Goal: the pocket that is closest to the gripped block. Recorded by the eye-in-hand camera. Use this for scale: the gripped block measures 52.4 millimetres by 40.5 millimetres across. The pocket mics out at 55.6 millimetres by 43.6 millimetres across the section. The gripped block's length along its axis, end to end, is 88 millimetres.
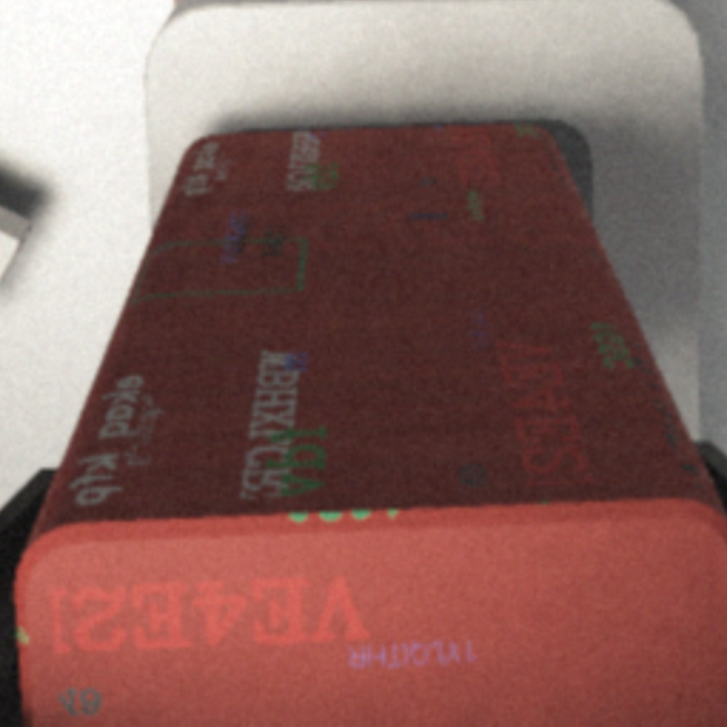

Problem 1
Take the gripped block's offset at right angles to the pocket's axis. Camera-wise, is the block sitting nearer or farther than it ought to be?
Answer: nearer
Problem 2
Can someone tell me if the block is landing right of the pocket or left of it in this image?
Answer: It's landing left of it.
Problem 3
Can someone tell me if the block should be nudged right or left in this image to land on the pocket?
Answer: It should be nudged right.
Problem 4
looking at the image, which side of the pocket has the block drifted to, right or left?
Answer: left
